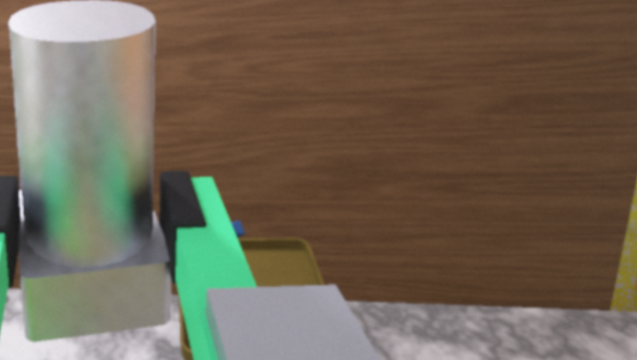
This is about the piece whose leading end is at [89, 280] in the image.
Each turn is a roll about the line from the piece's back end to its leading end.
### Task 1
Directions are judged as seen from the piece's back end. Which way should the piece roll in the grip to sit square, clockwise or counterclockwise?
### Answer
clockwise
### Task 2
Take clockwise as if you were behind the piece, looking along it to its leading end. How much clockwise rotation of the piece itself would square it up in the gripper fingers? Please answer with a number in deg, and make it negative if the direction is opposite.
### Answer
7
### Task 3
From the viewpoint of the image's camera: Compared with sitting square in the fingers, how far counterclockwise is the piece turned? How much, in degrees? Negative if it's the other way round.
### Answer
7
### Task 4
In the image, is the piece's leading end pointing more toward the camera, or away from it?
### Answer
away
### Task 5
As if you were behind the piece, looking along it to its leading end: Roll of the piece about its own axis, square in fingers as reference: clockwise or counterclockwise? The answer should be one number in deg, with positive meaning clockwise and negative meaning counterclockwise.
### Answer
-7
